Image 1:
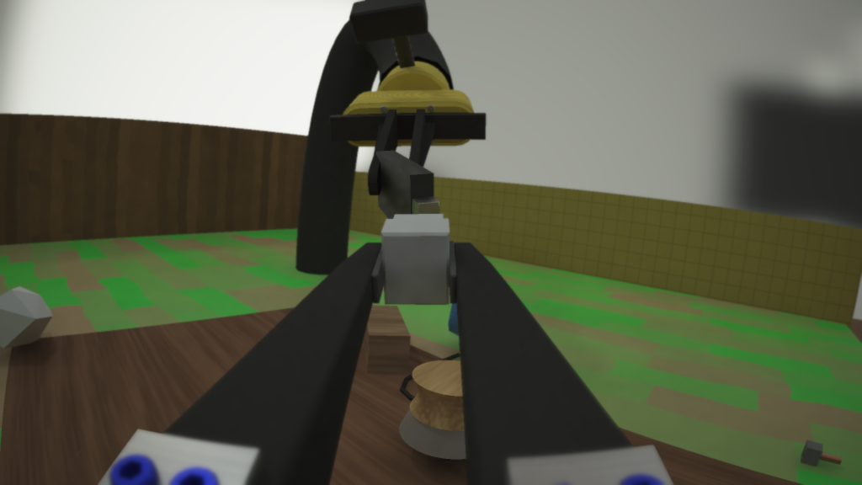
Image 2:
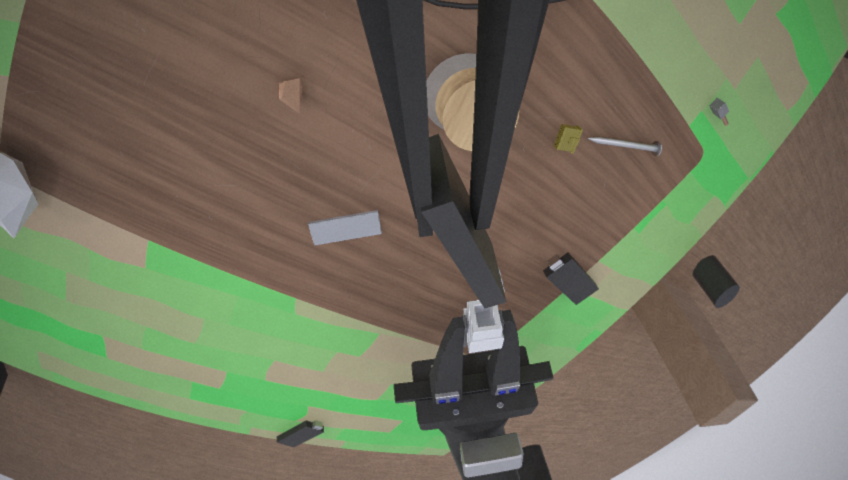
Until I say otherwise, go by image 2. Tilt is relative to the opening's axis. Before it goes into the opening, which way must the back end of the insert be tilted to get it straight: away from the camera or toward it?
The back end must be tilted 6° away from the camera.

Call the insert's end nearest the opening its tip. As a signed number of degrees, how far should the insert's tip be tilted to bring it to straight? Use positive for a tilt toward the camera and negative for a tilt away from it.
+6°

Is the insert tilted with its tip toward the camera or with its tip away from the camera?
It's tilted 6° with its tip away from the camera.

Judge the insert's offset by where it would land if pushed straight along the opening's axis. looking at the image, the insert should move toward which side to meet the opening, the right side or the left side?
the left side

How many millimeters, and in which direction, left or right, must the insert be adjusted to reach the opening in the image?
2.2 mm, left

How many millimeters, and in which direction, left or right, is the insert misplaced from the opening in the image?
2.2 mm, right

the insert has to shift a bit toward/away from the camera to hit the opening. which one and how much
toward, 1.4 mm

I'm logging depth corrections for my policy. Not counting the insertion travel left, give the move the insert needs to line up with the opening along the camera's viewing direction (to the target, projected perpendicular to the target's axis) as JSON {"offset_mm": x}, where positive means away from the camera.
{"offset_mm": -1.4}

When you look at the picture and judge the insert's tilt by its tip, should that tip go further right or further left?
The tip should go further left.

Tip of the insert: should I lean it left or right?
Left.
